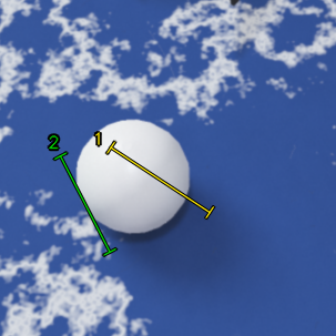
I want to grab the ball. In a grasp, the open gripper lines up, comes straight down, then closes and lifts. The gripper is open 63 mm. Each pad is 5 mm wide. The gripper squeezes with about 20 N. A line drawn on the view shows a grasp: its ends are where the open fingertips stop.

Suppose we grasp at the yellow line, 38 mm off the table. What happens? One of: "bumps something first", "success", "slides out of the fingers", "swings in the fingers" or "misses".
bumps something first
